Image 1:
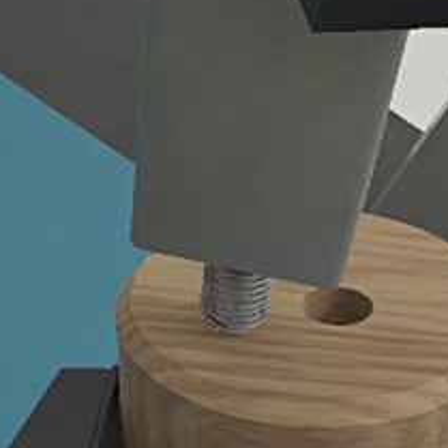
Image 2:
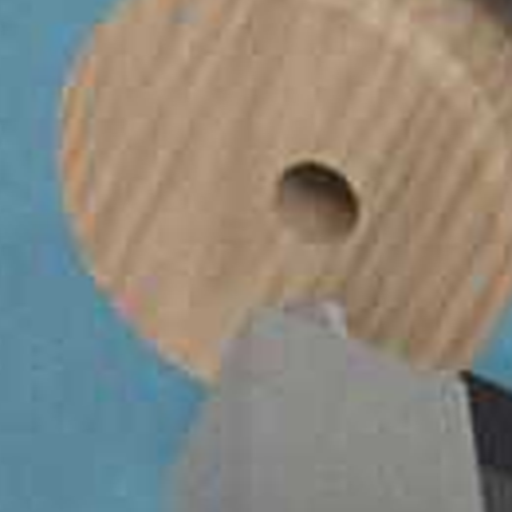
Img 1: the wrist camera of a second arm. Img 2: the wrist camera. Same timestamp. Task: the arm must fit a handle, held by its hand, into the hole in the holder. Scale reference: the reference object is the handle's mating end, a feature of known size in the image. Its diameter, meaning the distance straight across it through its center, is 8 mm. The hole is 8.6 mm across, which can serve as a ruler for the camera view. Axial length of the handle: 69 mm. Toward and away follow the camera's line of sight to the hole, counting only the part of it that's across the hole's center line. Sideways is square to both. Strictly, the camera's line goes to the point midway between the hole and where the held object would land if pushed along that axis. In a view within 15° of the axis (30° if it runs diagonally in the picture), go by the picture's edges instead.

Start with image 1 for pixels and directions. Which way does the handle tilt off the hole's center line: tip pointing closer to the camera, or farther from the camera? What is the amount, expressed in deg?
21° farther
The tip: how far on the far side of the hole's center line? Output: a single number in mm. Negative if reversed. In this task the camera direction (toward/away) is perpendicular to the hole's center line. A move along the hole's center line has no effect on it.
-3.9
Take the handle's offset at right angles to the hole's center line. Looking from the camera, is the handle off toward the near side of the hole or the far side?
Near side
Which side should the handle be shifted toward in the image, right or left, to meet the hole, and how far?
Right, 11.9 mm
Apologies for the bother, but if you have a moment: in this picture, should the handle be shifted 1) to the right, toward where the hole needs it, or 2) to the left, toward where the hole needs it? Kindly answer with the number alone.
1
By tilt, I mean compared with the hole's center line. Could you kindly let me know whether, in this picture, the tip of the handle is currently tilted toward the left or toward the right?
The tip is tilted toward the left.
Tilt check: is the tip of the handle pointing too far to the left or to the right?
left
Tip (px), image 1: [234, 306]
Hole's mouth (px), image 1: [337, 305]
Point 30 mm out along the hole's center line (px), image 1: [349, 62]
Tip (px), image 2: [311, 330]
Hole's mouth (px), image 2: [316, 204]
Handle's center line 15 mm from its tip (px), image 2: [314, 412]
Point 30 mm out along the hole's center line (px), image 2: [182, 359]
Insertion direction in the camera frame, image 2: [0.33, -0.46, 0.82]
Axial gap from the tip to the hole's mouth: 1.9 mm
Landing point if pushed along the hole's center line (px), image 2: [318, 320]
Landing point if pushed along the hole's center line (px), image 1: [234, 321]
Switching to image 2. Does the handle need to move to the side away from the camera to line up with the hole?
No
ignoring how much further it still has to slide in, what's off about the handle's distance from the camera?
it's too far
